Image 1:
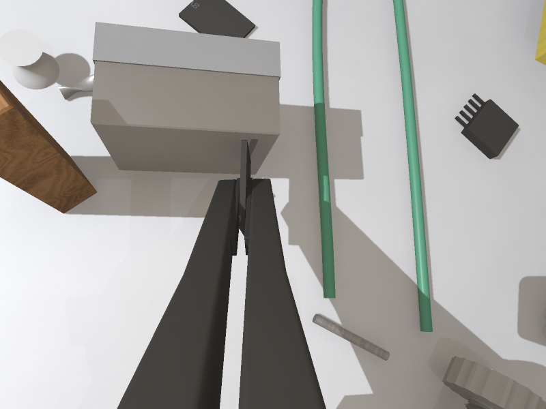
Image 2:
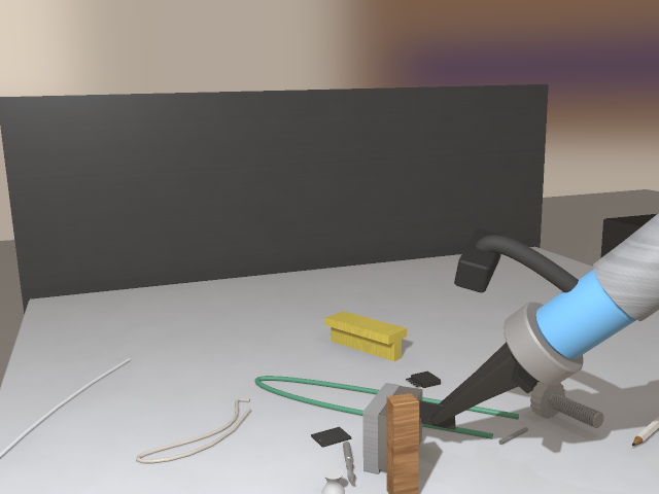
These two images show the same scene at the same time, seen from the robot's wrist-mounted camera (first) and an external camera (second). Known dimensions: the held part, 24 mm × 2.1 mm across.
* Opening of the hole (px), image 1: (249, 150)
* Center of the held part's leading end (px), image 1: (246, 151)
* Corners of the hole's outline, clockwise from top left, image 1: (251, 138), (258, 139), (248, 160), (242, 160)
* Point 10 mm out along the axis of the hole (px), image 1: (250, 175)
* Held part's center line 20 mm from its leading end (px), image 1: (245, 201)
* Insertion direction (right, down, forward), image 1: [-0.03, -0.98, 0.21]
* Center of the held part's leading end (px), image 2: (420, 411)
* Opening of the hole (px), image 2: (420, 411)
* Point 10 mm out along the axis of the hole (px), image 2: (431, 413)
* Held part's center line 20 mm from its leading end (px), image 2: (441, 416)
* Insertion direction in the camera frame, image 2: [-0.92, -0.07, 0.39]
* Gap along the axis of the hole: 0.2 mm
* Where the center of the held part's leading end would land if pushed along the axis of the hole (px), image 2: (420, 411)
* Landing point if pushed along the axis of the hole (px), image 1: (246, 150)

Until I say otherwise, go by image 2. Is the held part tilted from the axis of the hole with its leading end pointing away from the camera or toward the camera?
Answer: Away

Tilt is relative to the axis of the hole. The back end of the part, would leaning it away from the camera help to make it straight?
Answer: Yes

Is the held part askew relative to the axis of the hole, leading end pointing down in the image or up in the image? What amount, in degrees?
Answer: 1.5° up

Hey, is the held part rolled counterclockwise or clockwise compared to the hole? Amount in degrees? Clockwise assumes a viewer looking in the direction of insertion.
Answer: 12.2° counterclockwise

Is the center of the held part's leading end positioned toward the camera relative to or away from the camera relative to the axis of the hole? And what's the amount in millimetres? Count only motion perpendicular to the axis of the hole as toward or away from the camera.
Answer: 1.2 mm toward

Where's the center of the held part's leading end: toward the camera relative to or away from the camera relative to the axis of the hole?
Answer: Toward
